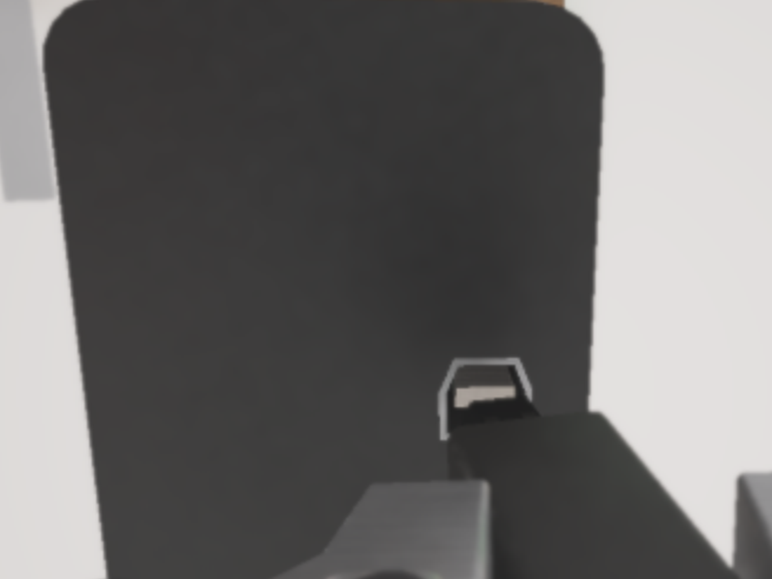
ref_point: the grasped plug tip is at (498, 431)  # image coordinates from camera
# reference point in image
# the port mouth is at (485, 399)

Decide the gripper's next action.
Tilt the grasped plug's back end 6 deg left, pivoting on its tip. Roll it 3 deg clockwise, as seen from its back end. Move the grasped plug 1 mm away from the camera. Then slide it straight in.
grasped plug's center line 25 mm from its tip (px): (569, 554)
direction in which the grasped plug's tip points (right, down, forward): [-0.24, -0.35, 0.90]
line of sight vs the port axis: 22 deg
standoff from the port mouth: 12 mm
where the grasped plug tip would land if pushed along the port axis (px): (486, 387)
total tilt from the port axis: 7 deg
